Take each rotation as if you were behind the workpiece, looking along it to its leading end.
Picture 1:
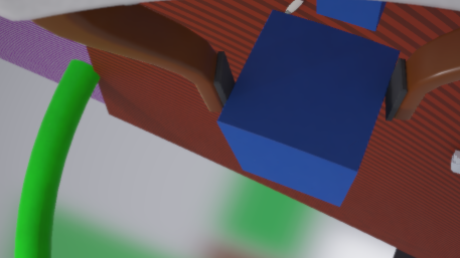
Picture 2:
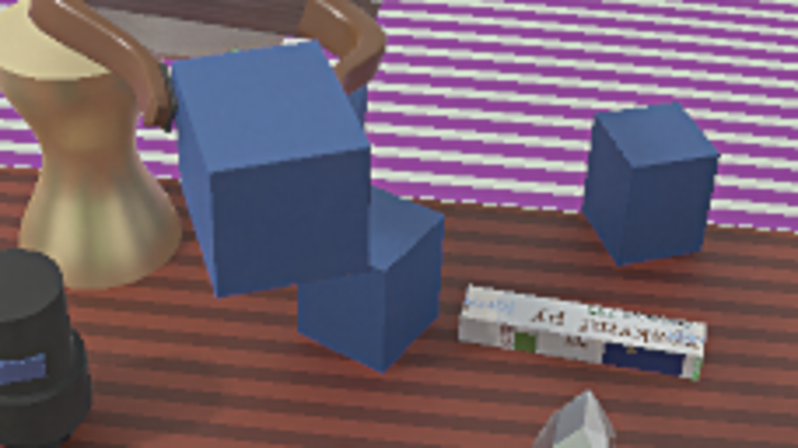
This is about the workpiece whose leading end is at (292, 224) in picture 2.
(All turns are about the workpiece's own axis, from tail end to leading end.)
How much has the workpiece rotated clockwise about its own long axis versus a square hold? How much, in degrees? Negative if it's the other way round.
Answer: 19
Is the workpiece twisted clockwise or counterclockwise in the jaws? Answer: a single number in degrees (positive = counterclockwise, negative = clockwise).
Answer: -19
